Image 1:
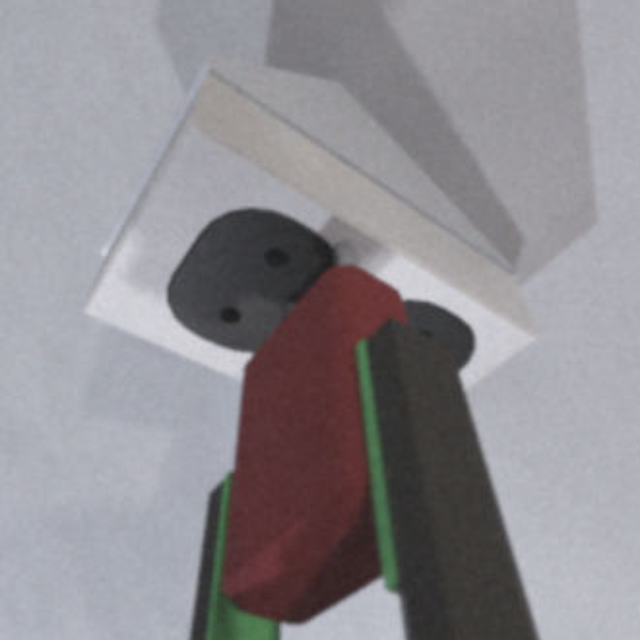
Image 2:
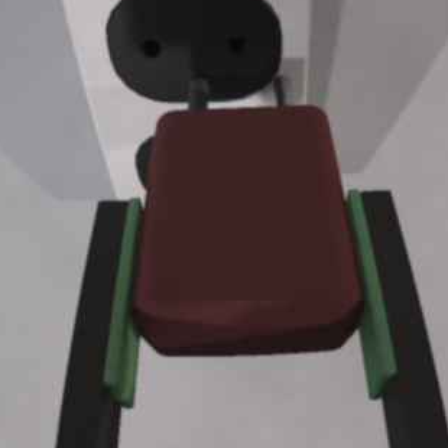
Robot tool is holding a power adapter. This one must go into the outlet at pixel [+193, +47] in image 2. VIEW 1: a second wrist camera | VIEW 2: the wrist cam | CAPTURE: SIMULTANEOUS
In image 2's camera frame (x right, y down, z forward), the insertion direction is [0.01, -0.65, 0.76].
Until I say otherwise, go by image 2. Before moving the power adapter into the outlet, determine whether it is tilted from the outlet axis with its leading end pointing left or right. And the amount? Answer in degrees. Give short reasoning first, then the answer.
Leading end at [241, 82]
50 mm back along its center line: [246, 273]
If it were straight, that would be at [237, 273]
The difference has a component of 9.3 px right
At about 6.28 px/mm, that's 9.3 / 6.28 = 1.5 mm
Its back end leans asin(1.5 / 50) = 2° that way, so its leading end points left
Answer: Left, 2°

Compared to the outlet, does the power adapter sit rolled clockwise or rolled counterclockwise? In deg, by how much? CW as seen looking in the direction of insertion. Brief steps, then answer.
Across its leading end, its midline runs from [190, 84] to [291, 80]
Matched to the outlet, that would run from [190, 84] to [291, 80]
So it's rolled about 0°
Answer: 0°

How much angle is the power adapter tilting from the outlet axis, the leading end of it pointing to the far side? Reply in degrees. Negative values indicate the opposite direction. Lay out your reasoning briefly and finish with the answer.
If it were straight, the power adapter would be seen about 37° from end-on
It's seen about 37° from end-on
Its back end leans 37 - 37 = 0°
Answer: 0

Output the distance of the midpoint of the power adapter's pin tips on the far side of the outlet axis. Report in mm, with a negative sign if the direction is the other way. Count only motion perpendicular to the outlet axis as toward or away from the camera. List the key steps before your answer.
Image 2: leading end at [241, 82], outlet at [193, 47]
Image 1: leading end at [316, 279], outlet at [252, 288]
Let g be the gap along the axis, d the offset away from image 2's camera, and s the offset to the right in image 2
s ≈ 11.2 mm
In image 2 it looks 6.2 mm out along the axis: 0.55 g + 0.83 d - 0.07 s = 6.2
In image 1 it looks 12.9 mm across the axis (right is positive): 0.84 d + 0.54 s = 12.9
Solving: g = 0.4 mm, d = 8.2 mm
Answer: 8.2

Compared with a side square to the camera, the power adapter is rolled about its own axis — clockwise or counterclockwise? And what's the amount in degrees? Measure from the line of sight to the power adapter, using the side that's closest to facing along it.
Counterclockwise, 1°
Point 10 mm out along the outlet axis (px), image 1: [248, 320]
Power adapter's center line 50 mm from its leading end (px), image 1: [325, 492]
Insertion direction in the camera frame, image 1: [-0.01, -0.67, 0.74]
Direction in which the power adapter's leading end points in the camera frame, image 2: [-0.02, -0.65, 0.76]
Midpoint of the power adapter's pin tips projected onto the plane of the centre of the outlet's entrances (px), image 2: [241, 81]
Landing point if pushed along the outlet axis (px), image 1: [316, 278]
